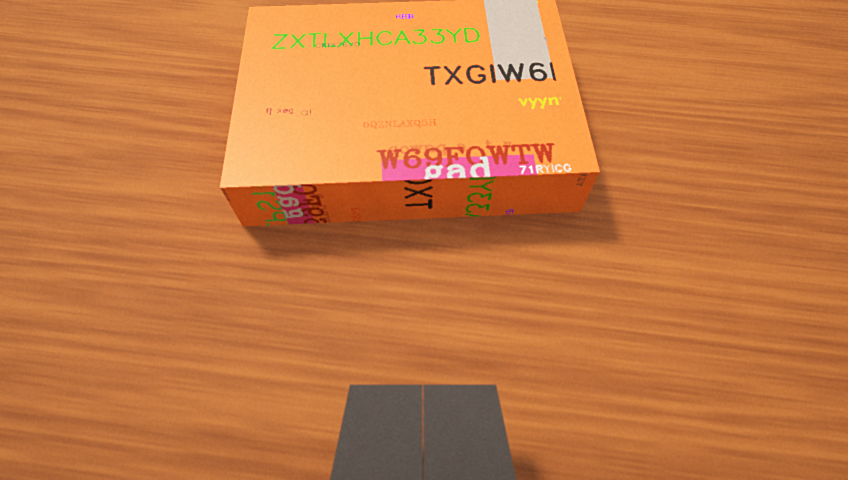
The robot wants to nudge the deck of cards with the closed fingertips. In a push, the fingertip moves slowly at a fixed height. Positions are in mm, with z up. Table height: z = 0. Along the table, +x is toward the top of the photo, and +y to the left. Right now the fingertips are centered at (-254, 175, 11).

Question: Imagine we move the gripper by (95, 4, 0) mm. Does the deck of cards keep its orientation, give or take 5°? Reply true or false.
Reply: true
